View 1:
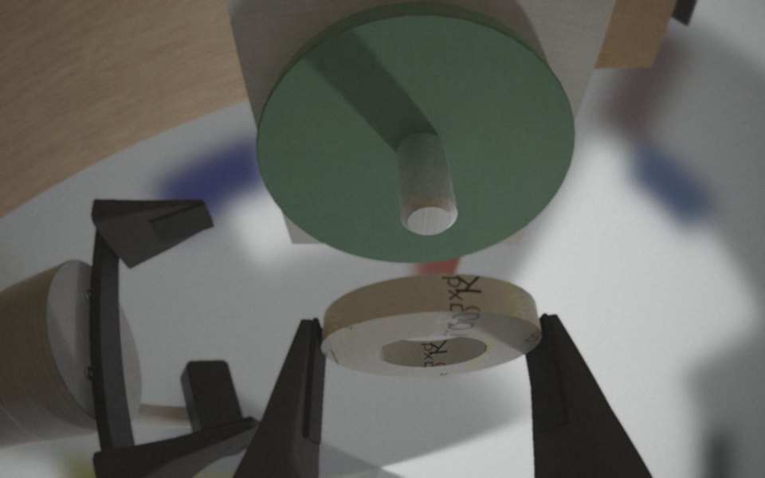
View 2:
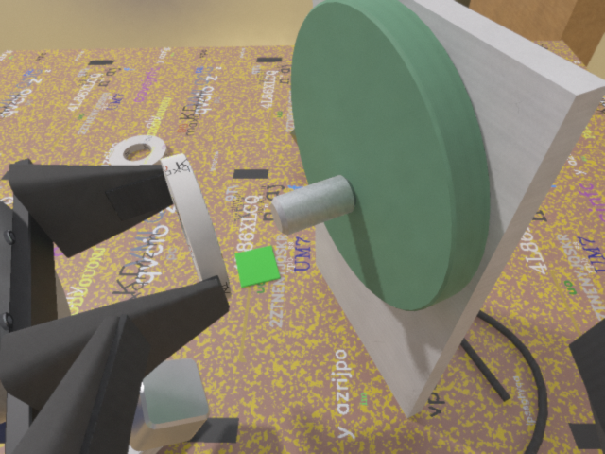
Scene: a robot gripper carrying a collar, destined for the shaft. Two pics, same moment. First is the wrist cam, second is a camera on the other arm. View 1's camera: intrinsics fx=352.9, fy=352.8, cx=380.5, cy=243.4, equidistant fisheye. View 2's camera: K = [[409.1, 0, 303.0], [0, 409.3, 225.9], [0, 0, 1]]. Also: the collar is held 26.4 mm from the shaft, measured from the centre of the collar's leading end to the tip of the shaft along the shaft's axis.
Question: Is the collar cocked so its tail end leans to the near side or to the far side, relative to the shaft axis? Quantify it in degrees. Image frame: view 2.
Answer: Near side, 2.1 degrees

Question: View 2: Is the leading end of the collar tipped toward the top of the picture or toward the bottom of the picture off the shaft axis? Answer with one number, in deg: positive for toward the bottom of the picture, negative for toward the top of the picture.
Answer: +1.3

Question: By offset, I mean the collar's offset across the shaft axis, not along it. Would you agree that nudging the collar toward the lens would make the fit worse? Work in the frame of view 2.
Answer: Yes

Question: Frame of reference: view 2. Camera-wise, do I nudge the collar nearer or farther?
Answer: farther

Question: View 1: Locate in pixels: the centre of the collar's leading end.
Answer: [430, 324]

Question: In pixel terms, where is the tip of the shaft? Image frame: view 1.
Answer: [429, 221]

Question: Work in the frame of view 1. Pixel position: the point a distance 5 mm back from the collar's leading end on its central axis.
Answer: [431, 343]

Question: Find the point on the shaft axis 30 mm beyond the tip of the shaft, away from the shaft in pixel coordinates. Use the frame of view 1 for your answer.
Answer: [438, 324]

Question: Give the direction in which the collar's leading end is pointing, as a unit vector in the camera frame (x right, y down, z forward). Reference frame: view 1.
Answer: [0.01, -0.83, 0.56]

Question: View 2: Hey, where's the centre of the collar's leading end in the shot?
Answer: [206, 226]

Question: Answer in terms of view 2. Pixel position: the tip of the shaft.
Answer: [276, 217]

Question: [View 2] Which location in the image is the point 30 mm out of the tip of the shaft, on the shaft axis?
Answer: [201, 244]

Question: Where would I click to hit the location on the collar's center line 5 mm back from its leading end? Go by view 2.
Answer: [192, 231]

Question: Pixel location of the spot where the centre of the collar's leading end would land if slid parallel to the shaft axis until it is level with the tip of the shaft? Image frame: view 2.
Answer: [274, 203]

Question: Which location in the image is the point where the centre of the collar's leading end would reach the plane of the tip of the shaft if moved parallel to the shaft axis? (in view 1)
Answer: [424, 240]

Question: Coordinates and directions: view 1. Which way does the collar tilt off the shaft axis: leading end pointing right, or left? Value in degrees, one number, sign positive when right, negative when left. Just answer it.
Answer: +0.8
